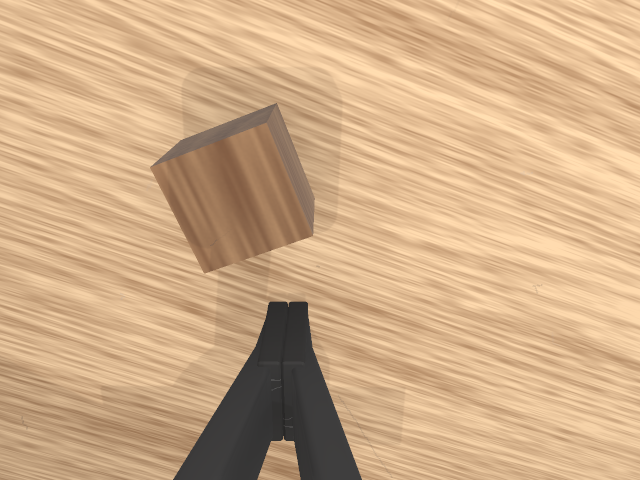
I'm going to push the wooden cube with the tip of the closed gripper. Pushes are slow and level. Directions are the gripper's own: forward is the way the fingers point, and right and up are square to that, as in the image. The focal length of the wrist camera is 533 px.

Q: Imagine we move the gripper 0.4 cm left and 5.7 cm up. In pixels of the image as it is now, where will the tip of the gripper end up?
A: [269, 154]

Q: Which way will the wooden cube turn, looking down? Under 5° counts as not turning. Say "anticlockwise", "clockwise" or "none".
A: anticlockwise

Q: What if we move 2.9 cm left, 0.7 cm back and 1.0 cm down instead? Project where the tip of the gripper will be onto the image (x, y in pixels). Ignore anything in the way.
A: [192, 375]

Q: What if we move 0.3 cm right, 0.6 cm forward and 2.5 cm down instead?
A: [299, 389]

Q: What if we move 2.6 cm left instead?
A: [205, 336]
